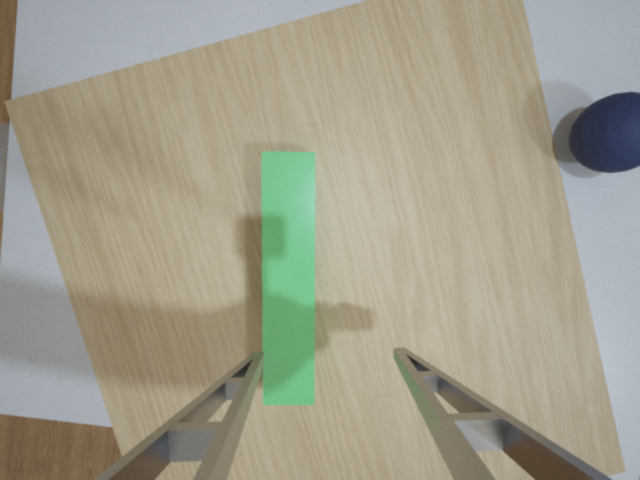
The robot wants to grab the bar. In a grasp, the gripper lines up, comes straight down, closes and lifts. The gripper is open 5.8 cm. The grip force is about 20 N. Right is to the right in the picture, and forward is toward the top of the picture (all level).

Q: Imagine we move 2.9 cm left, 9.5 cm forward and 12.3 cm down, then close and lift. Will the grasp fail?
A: No.

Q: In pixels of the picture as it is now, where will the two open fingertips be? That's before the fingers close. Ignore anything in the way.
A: [250, 175] and [323, 173]

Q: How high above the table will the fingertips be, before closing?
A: 1.0 cm
